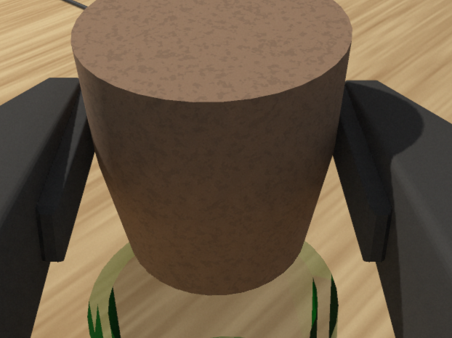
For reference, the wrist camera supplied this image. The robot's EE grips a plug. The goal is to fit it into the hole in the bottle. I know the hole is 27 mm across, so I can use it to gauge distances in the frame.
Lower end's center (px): (217, 224)
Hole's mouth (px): (212, 294)
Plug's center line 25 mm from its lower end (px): (212, 44)
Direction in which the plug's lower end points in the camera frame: [0.01, 0.86, 0.51]
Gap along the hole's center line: 0.012 m
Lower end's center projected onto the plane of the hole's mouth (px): (221, 296)
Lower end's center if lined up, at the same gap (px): (208, 222)

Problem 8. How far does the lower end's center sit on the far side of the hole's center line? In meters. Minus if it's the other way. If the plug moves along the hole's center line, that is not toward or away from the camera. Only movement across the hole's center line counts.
-0.001

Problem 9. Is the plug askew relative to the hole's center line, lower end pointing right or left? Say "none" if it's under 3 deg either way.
none

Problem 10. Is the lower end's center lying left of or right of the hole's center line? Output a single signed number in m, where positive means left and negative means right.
-0.001

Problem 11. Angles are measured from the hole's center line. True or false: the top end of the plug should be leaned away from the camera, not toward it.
True

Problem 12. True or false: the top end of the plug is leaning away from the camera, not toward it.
False
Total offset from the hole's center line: 0.001 m
